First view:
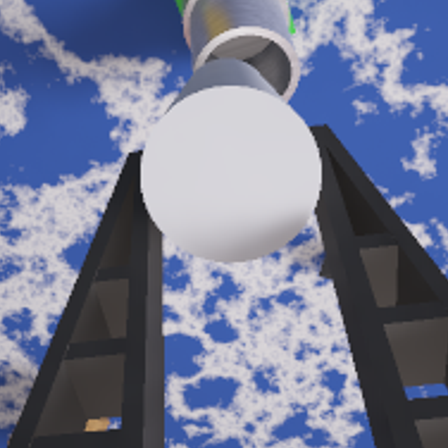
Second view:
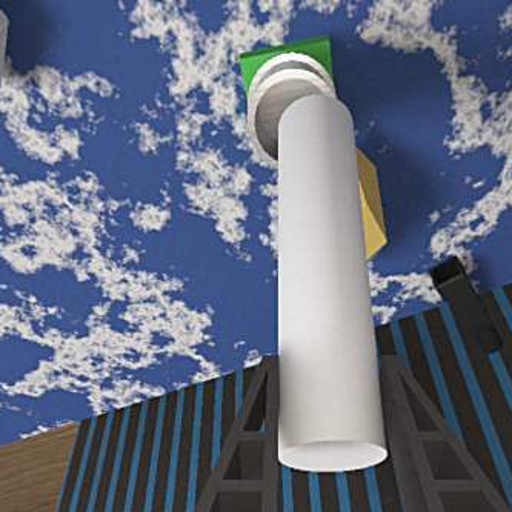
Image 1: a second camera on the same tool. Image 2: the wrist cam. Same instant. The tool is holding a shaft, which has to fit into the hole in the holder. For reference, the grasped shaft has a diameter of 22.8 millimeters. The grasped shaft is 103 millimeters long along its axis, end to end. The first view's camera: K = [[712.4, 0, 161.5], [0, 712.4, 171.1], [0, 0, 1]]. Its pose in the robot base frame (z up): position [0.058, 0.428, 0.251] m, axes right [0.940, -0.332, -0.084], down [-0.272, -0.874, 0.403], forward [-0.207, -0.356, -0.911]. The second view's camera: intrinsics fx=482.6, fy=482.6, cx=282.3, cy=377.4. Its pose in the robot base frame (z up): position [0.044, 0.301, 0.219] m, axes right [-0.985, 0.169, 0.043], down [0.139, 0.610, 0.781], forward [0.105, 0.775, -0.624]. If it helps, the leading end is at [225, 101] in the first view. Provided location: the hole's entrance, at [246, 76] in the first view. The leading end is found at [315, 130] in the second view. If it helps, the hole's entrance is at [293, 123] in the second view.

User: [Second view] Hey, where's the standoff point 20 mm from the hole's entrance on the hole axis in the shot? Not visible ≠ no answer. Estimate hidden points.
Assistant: [294, 136]

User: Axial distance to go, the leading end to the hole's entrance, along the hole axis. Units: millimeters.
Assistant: 11.5 mm

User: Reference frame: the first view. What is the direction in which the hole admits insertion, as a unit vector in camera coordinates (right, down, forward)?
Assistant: [0.00, -0.61, 0.80]

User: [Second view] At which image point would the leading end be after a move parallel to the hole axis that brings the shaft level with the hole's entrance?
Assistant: [313, 123]

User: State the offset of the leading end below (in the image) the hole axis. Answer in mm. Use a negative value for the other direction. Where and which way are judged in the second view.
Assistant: 0.0

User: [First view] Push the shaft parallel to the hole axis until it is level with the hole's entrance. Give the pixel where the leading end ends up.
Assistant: [222, 79]

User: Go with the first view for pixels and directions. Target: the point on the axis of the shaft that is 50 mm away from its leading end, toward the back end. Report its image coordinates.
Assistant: [227, 124]

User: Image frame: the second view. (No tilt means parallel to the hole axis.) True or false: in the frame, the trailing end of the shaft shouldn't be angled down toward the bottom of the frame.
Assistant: True

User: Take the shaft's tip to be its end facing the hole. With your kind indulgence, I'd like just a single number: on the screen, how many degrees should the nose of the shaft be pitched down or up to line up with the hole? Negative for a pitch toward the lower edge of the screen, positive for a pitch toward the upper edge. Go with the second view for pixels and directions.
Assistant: -26.7°

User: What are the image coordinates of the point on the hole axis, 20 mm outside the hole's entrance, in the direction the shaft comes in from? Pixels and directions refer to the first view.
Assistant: [253, 114]

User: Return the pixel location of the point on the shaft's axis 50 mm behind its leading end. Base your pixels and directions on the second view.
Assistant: [322, 260]

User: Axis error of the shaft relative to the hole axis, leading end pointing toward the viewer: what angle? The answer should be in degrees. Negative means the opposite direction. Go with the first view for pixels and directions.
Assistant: -26.7

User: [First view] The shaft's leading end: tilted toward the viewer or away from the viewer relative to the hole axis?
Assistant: away

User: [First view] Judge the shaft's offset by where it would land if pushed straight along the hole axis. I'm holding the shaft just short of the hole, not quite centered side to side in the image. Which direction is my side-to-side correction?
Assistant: Rightward.
